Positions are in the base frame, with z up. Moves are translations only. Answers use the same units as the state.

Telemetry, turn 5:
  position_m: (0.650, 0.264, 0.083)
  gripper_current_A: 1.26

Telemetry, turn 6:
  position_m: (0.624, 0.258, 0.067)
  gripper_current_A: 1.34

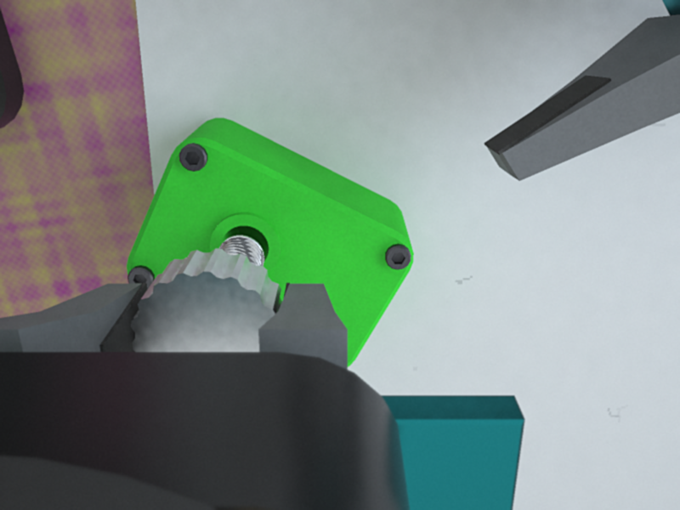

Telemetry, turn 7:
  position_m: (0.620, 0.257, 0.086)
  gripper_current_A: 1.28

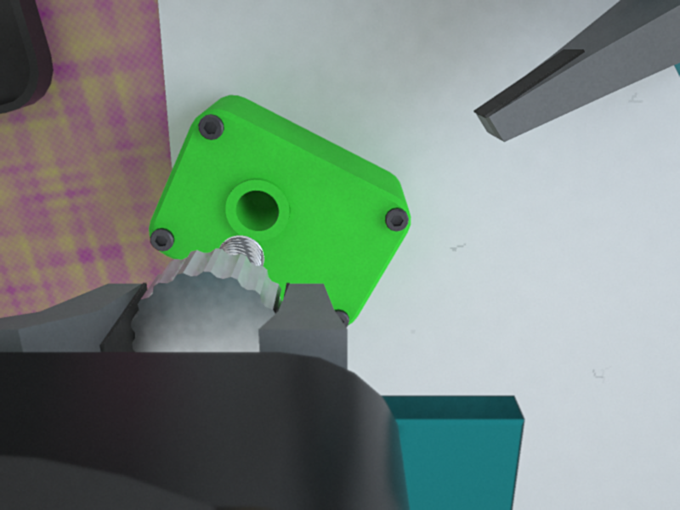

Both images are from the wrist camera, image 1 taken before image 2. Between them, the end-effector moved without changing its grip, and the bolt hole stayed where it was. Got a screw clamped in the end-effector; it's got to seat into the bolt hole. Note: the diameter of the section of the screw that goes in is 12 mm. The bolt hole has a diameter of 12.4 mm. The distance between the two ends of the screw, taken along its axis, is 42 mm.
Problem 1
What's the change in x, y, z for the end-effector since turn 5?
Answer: (-0.030, -0.007, 0.003)

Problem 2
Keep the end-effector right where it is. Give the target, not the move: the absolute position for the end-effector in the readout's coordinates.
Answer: (0.620, 0.257, 0.086)
